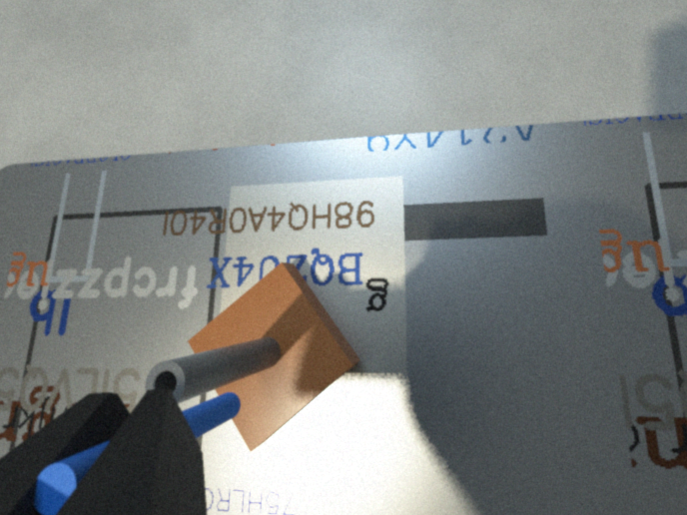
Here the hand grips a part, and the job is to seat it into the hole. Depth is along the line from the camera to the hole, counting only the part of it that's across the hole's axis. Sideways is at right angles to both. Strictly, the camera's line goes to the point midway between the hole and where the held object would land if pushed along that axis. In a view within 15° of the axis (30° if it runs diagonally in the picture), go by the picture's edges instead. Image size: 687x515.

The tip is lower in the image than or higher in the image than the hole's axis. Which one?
lower
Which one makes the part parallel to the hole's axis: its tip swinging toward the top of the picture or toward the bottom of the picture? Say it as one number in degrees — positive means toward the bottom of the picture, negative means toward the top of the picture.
0
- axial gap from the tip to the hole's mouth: 10 mm
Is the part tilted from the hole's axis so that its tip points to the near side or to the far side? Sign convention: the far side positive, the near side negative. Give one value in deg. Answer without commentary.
5
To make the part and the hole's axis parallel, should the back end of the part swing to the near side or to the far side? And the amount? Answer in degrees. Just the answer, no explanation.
far side, 5°
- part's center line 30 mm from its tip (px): (113, 460)
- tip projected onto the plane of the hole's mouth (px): (253, 393)
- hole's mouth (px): (164, 384)
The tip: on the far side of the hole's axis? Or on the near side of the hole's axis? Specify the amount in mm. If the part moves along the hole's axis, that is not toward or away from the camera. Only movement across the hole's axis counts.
near side, 19 mm
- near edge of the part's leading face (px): (240, 401)
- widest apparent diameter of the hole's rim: 27 px
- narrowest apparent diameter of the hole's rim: 22 px
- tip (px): (228, 405)
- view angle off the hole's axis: 37°
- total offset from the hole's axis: 21 mm
